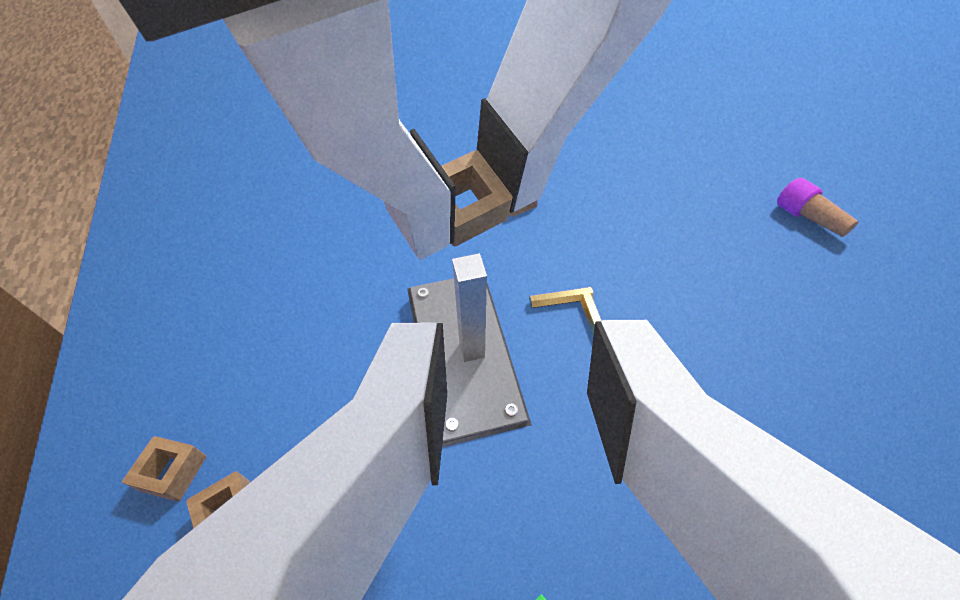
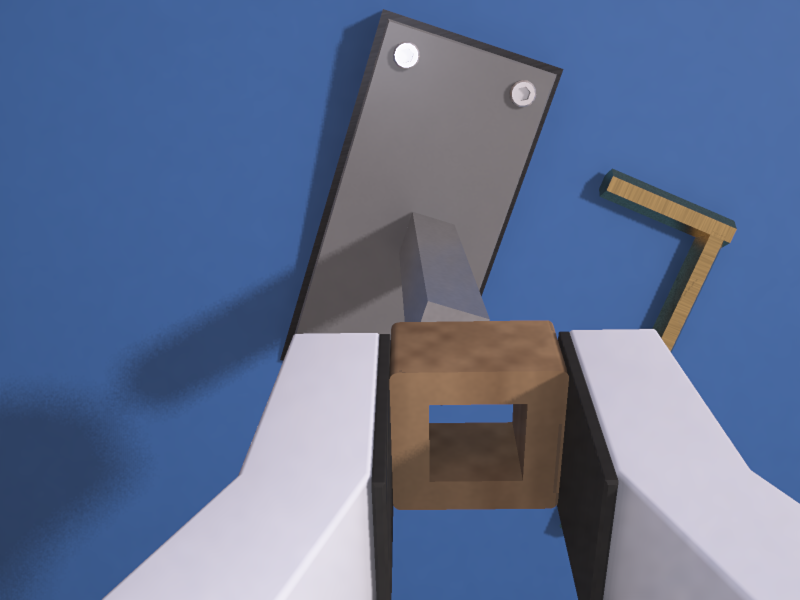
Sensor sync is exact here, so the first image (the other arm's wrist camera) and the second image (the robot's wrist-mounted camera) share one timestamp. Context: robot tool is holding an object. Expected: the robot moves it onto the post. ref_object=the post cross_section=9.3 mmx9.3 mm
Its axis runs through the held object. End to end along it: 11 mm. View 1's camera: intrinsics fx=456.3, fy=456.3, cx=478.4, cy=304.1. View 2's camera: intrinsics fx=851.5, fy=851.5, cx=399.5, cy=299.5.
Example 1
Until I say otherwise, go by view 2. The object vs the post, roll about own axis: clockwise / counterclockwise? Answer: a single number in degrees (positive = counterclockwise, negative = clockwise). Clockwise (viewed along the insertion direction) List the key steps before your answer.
Across its leading end, its midline runs from (392,388) to (548,386)
Matched to the post, that would run from (396,367) to (542,407)
So it's rolled about 19° counterclockwise
Answer: 19
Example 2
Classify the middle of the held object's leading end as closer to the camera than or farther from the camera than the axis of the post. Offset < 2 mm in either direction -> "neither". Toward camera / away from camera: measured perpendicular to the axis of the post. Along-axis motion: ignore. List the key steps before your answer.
View 2: leading end at (470,387), post at (448,339)
View 1: leading end at (464,209), post at (469,267)
Let g be the gap along the axis, d the offset away from view 2's camera, and s the offset to the right in view 2
s ≈ 1.4 mm
In view 2 it looks 5.9 mm out along the axis: 0.36 g + 0.93 d - 0.01 s = 5.9
In view 1 it looks 16.3 mm out along the axis: 0.59 g - 0.59 d + 0.55 s = 16.3
Solving: g = 23.6 mm, d = -2.8 mm
Answer: Closer
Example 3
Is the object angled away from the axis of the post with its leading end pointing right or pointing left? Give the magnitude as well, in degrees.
4 degrees right
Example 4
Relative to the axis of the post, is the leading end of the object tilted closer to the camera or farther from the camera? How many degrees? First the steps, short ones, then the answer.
If it were straight, the object would be seen about 24° from end-on
It's seen about 34° from end-on
Its back end leans 34 - 24 = 10° farther from the camera, so its leading end points closer to the camera
Answer: 10 degrees closer
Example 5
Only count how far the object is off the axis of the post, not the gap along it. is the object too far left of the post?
no
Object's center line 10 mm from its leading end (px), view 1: (466,188)
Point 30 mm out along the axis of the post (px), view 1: (467,200)
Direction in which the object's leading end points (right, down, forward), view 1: [-0.07, 0.37, 0.93]
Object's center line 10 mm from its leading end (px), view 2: (476,441)
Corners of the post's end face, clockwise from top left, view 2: (427,301), (489,319), (468,377), (407,359)
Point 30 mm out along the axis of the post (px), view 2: (469,435)
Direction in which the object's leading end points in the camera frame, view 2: [0.01, -0.48, 0.88]
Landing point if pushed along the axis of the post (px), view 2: (453,320)
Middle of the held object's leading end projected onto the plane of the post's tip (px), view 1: (466,260)
